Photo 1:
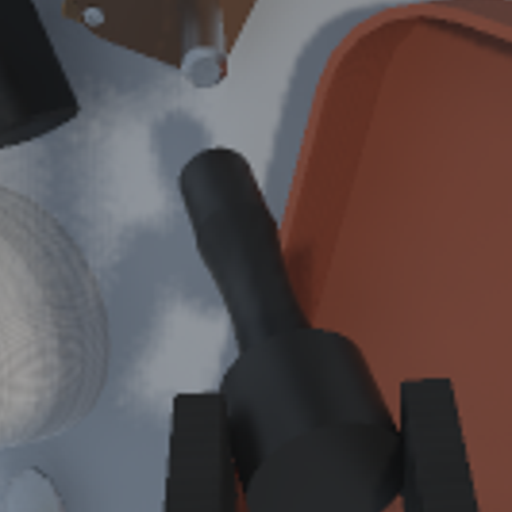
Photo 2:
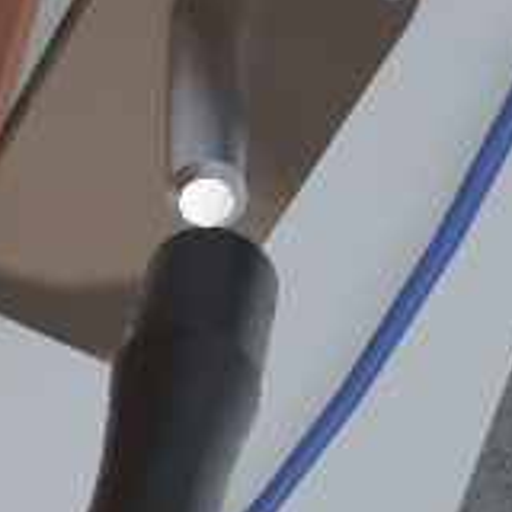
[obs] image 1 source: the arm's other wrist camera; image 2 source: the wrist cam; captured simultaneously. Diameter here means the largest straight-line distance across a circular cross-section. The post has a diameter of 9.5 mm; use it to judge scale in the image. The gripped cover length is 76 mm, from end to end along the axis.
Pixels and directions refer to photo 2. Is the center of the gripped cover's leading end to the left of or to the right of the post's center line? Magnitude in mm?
0 mm
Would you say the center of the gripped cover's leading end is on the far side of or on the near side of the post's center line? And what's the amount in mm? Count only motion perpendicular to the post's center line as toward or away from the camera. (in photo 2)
near side, 7 mm
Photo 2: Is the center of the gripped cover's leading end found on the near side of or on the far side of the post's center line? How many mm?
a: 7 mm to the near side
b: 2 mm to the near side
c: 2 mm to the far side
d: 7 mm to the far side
a
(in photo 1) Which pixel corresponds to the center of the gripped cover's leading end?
[215, 178]
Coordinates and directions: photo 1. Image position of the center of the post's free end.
[205, 71]
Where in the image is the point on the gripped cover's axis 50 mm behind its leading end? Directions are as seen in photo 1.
[281, 354]
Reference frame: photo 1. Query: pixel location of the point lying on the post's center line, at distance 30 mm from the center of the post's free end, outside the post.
[212, 150]
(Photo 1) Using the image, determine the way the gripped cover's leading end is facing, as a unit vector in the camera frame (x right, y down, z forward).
[-0.26, -0.59, 0.77]
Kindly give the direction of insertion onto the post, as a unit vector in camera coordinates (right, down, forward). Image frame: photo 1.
[-0.12, -0.61, 0.78]
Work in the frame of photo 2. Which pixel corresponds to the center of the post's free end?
[206, 202]
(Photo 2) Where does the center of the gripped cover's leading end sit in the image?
[211, 283]
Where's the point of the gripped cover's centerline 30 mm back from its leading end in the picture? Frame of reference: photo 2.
[167, 458]
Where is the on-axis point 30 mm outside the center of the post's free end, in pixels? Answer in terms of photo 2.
[210, 345]
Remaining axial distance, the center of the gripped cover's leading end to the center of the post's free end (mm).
29 mm
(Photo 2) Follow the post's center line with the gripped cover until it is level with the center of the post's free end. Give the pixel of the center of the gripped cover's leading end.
[208, 149]
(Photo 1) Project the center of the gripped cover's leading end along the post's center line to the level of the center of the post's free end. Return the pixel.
[207, 100]
